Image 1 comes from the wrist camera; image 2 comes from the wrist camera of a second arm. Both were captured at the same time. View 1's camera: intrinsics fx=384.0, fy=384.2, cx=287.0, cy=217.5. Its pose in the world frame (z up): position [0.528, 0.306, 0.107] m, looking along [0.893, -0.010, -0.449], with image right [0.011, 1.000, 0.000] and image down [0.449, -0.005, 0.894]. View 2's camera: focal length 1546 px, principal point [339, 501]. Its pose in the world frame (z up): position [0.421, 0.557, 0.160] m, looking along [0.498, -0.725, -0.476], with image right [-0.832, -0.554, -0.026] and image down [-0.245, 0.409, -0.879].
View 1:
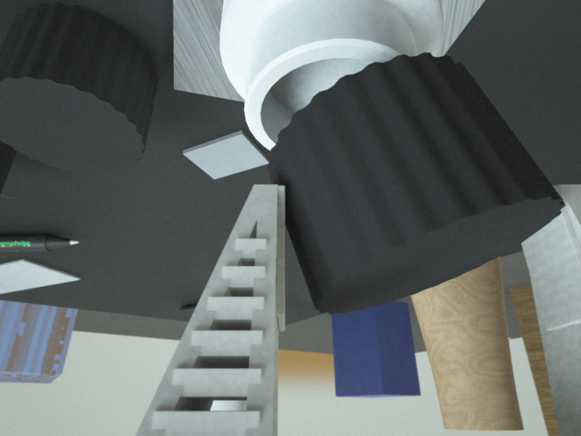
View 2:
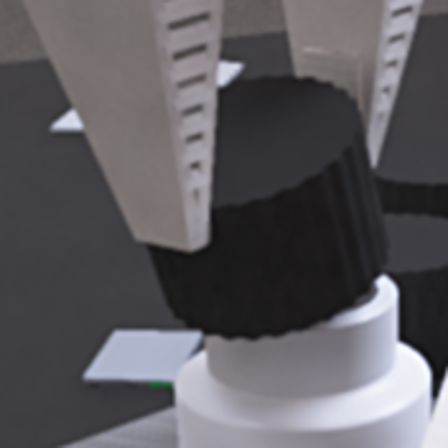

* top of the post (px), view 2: [299, 291]
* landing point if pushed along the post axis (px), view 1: [365, 117]
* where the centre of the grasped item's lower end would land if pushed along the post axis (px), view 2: [277, 302]
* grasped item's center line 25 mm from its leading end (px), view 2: [246, 160]
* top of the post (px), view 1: [333, 117]
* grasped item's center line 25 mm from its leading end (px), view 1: [420, 244]
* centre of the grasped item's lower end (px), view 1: [368, 143]
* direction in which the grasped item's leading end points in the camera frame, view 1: [-0.31, -0.85, 0.43]
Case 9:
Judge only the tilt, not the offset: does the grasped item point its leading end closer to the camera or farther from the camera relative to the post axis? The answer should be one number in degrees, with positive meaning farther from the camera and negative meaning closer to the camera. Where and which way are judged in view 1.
-4
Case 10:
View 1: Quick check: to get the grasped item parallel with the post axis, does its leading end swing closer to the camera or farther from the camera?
farther
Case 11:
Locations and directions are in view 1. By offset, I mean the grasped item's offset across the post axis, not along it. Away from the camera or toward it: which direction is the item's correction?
Toward the camera.
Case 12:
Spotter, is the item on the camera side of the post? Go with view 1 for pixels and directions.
No
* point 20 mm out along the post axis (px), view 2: [295, 195]
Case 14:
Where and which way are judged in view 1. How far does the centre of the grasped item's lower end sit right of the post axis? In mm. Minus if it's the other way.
+7.2
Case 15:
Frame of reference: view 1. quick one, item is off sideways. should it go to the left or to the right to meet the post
to the left
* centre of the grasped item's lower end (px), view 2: [276, 268]
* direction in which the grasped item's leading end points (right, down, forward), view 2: [0.20, 0.71, 0.67]
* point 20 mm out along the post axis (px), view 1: [338, 194]
